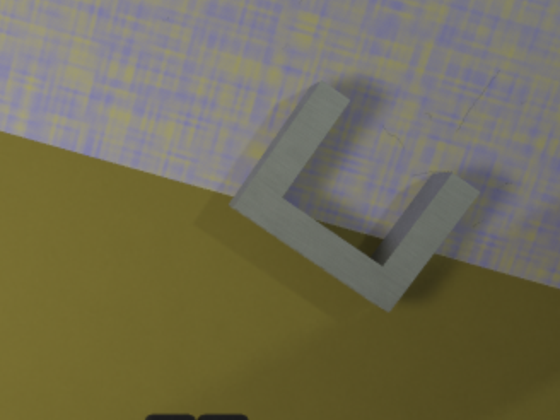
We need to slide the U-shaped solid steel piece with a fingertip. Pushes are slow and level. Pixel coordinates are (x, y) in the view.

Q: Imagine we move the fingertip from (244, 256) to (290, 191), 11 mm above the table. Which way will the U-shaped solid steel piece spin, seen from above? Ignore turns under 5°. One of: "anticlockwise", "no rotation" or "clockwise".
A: clockwise
